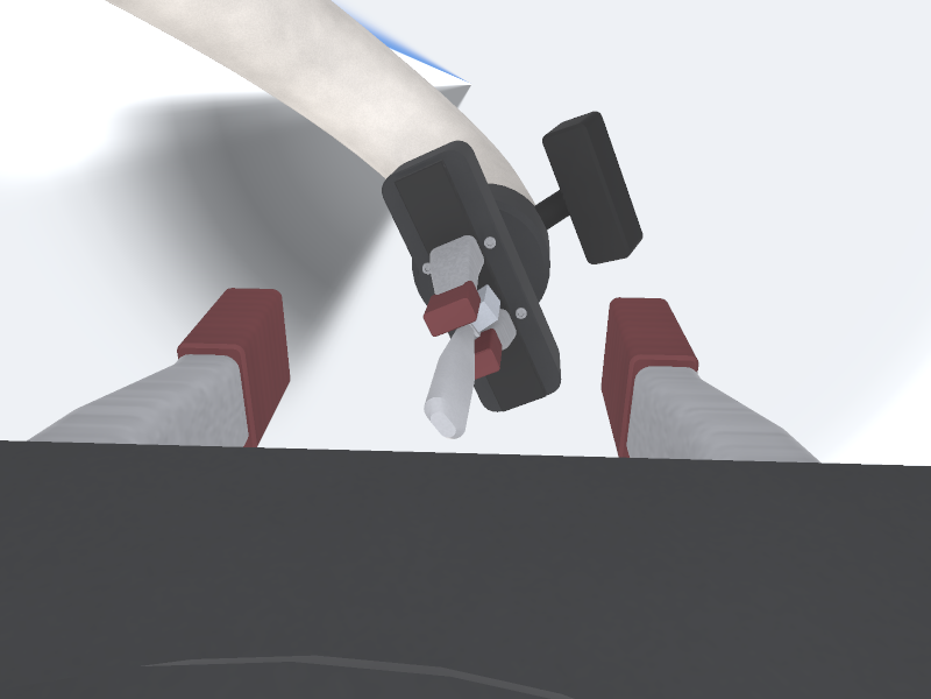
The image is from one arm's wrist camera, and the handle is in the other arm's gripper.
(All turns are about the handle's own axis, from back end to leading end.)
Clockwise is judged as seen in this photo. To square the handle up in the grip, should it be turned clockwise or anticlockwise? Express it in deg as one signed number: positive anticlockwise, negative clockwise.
-12
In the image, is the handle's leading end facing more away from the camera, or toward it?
Toward
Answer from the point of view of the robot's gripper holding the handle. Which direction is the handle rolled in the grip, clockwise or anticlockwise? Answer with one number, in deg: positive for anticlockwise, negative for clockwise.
-12
